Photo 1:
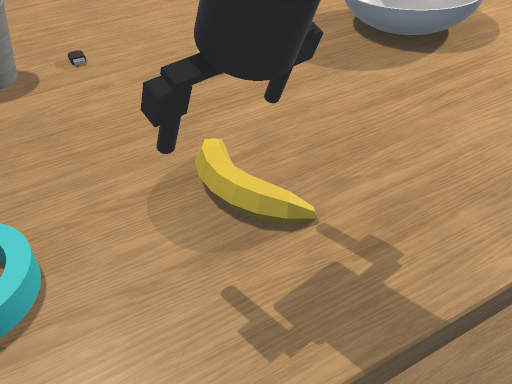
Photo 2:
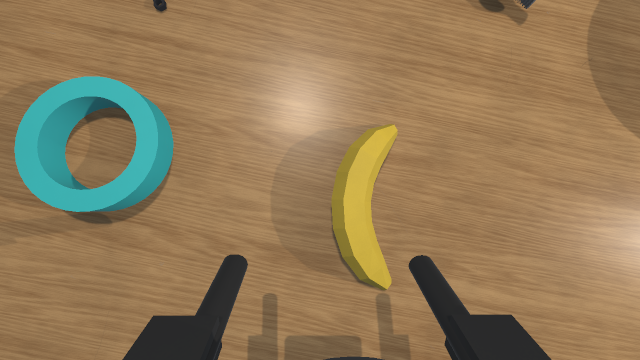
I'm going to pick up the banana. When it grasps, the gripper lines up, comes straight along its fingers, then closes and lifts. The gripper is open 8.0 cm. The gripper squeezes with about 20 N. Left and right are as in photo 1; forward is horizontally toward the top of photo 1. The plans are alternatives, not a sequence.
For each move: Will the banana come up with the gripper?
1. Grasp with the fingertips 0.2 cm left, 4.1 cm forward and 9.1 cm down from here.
Yes
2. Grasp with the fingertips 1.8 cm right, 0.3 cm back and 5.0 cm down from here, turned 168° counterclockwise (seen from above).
No
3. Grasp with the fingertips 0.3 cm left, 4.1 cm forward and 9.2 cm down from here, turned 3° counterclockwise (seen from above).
Yes
